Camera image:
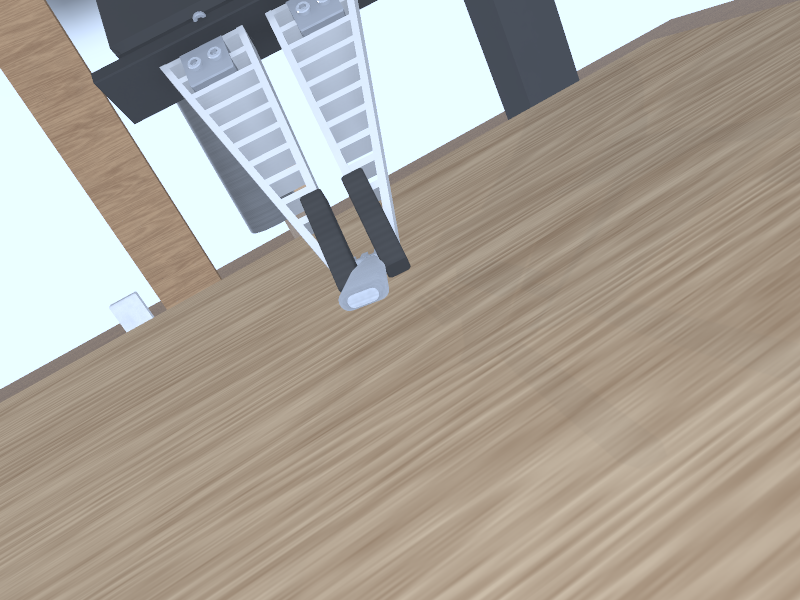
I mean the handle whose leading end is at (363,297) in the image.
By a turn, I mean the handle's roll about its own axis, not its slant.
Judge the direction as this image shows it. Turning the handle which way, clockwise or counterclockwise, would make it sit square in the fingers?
Counterclockwise
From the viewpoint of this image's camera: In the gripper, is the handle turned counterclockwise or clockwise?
Clockwise
